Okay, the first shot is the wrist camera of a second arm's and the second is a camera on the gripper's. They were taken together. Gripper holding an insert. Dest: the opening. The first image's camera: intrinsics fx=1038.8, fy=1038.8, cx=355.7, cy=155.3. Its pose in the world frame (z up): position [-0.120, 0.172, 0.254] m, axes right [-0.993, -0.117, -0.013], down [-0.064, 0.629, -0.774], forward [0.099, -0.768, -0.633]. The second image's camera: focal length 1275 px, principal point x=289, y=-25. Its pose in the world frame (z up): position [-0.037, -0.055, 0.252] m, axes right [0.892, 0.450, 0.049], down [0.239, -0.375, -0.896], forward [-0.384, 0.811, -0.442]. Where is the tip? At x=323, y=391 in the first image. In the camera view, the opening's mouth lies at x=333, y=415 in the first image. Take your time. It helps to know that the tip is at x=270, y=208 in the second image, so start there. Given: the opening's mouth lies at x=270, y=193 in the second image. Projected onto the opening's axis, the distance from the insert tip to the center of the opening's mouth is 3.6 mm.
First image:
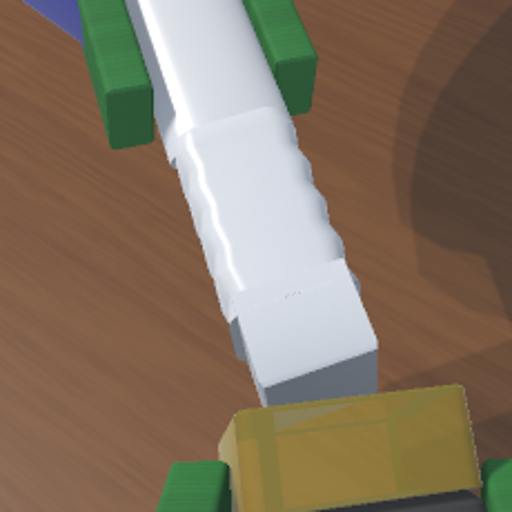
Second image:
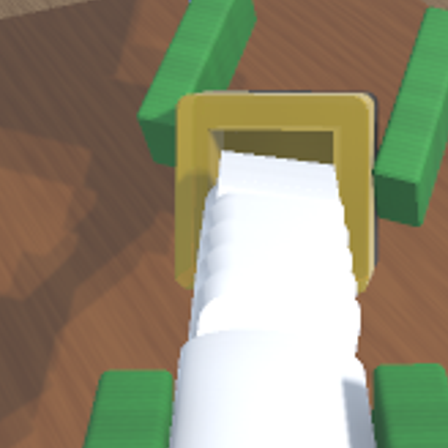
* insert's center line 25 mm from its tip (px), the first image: x=269, y=245
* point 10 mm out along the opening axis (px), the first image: x=323, y=342
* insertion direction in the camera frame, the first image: [0.15, 0.92, -0.37]
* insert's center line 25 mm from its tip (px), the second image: x=271, y=284
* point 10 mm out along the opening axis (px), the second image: x=259, y=201
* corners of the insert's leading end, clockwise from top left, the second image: x=224, y=151, x=330, y=165, x=315, y=264, x=210, y=251
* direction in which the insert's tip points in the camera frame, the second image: [-0.02, -0.21, 0.98]
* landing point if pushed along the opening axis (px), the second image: x=273, y=205
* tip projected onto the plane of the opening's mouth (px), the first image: x=327, y=418

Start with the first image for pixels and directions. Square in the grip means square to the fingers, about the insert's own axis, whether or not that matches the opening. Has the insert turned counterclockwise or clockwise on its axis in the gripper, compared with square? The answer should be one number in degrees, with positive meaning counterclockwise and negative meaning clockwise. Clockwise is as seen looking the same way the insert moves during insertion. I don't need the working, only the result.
-8.8

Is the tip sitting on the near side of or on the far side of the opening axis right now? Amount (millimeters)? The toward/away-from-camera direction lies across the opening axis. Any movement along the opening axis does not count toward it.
2 mm to the far side

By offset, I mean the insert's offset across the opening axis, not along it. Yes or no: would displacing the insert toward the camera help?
Yes

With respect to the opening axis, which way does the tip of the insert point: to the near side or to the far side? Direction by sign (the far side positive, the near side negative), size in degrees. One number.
-13.7

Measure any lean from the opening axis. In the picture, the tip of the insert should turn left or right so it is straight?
left

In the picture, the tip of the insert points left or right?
right

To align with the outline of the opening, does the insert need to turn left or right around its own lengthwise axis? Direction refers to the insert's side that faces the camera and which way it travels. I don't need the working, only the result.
right

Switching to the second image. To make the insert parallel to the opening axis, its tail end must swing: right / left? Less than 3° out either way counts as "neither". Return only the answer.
left

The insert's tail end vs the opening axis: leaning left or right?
right

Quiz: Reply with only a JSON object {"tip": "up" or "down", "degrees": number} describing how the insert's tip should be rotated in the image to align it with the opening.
{"tip": "down", "degrees": 15.5}

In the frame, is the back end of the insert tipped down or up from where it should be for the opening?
down
